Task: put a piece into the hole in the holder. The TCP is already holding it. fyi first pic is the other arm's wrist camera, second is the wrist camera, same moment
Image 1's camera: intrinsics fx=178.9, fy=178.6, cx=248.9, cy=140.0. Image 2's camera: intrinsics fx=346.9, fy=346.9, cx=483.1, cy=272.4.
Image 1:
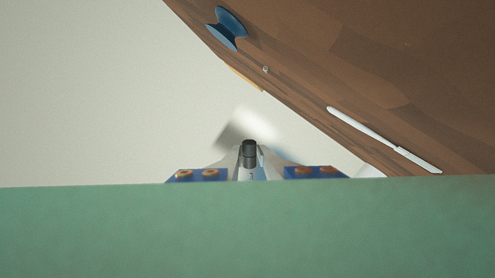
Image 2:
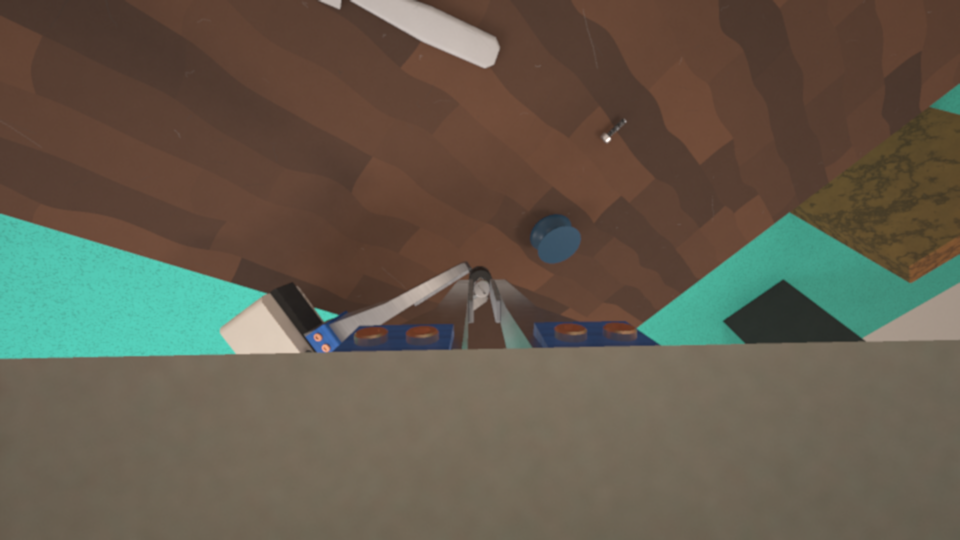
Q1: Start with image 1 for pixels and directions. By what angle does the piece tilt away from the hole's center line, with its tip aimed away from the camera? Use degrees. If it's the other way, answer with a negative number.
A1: 1.7
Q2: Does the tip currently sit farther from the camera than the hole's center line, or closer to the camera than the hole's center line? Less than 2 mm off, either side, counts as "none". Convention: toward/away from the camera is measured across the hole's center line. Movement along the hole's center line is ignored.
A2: none
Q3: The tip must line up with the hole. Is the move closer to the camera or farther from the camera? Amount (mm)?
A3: Closer, 0.7 mm
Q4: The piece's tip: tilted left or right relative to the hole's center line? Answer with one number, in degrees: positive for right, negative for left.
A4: 2.2
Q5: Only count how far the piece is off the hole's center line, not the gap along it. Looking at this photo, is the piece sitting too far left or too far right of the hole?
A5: It's sitting too far right.
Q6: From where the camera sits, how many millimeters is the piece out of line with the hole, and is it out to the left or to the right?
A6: 1.5 mm, to the right
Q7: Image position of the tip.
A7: (251, 173)
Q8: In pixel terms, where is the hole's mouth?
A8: (249, 165)
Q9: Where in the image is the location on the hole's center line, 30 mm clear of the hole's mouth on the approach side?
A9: (249, 192)
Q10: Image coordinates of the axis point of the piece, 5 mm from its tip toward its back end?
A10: (251, 178)
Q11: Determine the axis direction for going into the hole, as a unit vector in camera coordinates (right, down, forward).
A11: [-0.01, -0.92, -0.38]
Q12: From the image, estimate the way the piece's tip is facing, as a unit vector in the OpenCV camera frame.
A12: [0.03, -0.94, -0.35]
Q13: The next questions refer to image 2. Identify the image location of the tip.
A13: (480, 281)
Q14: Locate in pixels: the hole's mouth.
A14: (480, 282)
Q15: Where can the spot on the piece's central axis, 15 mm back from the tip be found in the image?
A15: (481, 287)
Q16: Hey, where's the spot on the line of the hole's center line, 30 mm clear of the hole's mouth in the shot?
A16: (482, 291)
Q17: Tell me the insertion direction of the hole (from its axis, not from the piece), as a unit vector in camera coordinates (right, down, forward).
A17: [-0.03, -0.11, 0.99]
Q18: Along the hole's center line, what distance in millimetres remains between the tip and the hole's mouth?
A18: 9.2 mm
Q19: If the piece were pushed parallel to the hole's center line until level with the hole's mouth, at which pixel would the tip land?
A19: (480, 278)
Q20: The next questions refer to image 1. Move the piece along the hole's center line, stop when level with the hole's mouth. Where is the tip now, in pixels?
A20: (251, 165)
